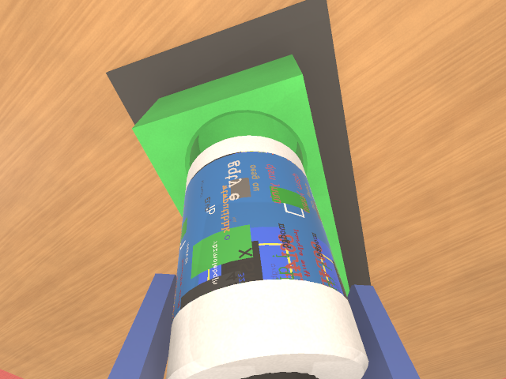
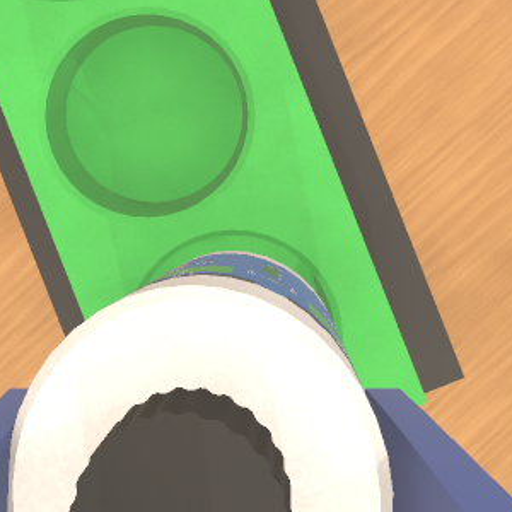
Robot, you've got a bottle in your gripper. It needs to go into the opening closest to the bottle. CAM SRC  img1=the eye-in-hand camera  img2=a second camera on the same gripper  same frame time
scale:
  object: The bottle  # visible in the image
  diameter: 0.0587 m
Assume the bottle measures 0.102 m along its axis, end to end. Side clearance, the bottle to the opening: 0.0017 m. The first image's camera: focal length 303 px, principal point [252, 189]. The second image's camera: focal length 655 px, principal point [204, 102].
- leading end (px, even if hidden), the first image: [246, 182]
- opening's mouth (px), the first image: [246, 169]
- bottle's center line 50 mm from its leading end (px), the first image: [256, 269]
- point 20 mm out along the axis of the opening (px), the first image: [244, 189]
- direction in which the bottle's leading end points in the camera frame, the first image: [-0.09, -0.68, 0.73]
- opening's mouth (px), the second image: [233, 339]
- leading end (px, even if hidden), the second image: [234, 356]
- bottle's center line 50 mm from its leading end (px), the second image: [217, 410]
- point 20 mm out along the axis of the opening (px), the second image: [237, 365]
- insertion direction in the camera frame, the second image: [0.00, 0.00, 1.00]
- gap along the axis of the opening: 14 mm
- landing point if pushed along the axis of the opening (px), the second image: [232, 339]
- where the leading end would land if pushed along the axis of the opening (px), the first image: [247, 169]
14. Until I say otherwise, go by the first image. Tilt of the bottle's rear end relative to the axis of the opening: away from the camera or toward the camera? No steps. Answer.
away
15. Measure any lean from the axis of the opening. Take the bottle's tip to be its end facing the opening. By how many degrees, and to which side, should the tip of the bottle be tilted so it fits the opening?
7° to the right
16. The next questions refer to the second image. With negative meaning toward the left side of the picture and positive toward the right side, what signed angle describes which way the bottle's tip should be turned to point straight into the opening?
-6°
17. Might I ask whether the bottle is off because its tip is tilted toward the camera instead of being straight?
No
